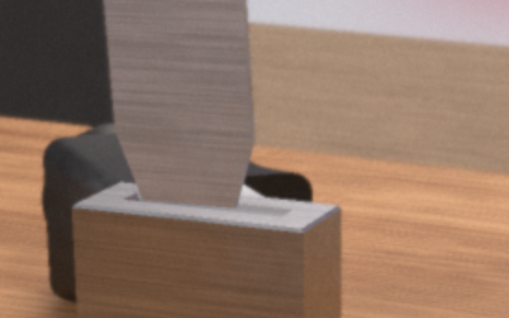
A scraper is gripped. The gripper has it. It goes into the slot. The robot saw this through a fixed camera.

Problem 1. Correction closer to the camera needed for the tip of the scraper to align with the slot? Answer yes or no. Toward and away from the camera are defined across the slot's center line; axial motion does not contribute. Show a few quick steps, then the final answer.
Tip at (189, 203), slot at (207, 204)
Gap along the axis ≈ 2.3 mm
Pushed straight in, it lands at (189, 222)
Its miss has a component of 18.1 px closer to the camera
Scale that way ≈ 2.09 px/mm
Offset = 18.1 / 2.09 = 8.7 mm
So: no

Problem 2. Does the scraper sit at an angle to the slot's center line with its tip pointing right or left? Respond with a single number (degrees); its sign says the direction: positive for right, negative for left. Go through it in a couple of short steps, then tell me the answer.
Tip at (189, 203)
20 mm back along its center line: (176, 29)
If it were straight, that would be at (184, 29)
The difference has a component of 8.3 px left
At about 8.95 px/mm, that's 8.3 / 8.95 = 0.9 mm
Its rear end leans asin(0.9 / 20) = 3° that way, so its tip points right
So: 3

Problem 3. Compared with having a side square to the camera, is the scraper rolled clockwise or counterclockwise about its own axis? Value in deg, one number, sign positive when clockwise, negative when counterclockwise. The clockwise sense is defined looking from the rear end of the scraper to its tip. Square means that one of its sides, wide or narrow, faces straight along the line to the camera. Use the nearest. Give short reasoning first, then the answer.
Across its tip, its midline runs from (144, 199) to (235, 207)
Square to the camera, that would run from (136, 206) to (242, 201)
So it's rolled about 31° clockwise
So: 31

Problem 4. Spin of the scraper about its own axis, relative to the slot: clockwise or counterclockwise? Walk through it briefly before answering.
Across its tip, its midline runs from (144, 199) to (235, 207)
Matched to the slot, that would run from (141, 200) to (238, 206)
So it's rolled about 6° clockwise
So: clockwise
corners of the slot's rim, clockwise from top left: (132, 198), (140, 195), (283, 210), (277, 214)
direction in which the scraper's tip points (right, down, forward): [0.01, 0.92, 0.39]
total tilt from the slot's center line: 3°
